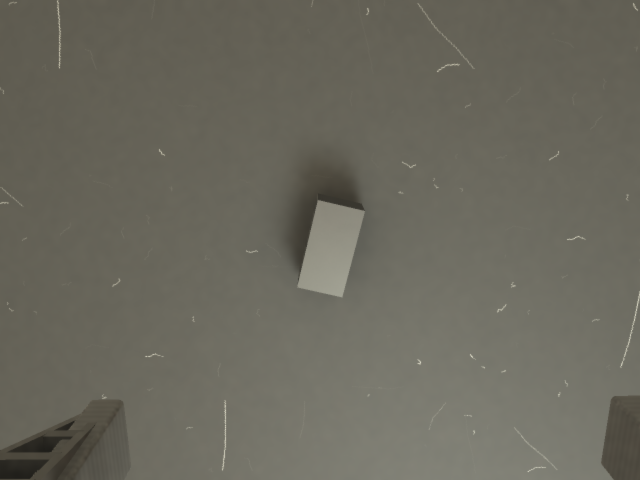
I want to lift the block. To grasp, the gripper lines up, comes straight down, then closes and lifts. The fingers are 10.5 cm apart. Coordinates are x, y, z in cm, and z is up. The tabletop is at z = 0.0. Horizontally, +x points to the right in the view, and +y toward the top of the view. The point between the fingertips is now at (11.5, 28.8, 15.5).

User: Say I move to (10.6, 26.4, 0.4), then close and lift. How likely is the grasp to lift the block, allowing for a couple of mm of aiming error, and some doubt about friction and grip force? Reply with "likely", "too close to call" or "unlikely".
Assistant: too close to call

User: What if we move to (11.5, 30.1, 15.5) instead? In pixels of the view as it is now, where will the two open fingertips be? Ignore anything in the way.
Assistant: (122, 382) and (613, 378)

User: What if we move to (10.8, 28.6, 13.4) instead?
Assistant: (135, 390) and (535, 387)

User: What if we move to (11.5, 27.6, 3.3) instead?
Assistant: (227, 291) and (455, 290)

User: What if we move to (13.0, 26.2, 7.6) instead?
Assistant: (248, 364) and (521, 362)

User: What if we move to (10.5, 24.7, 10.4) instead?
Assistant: (165, 446) and (475, 444)
